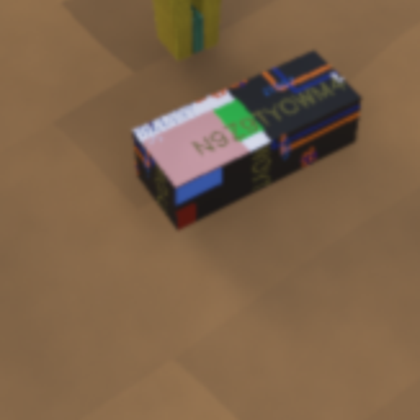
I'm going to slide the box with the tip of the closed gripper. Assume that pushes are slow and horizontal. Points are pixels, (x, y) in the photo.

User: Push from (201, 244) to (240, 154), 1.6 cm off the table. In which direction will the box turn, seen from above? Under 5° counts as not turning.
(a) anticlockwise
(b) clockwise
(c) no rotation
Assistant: b
